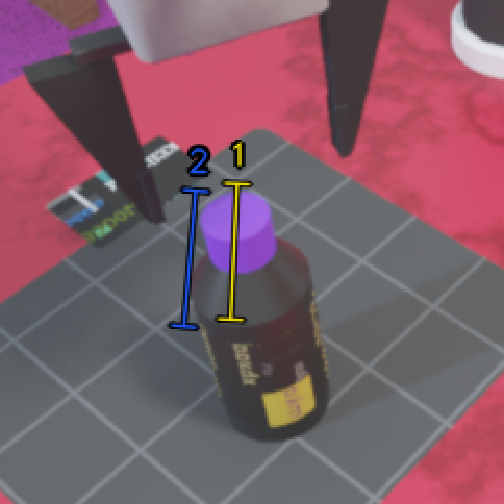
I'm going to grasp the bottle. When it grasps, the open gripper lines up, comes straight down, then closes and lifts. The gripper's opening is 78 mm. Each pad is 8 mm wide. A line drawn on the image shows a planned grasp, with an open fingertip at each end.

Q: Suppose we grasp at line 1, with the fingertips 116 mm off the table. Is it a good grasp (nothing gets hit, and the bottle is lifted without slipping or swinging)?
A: Yes
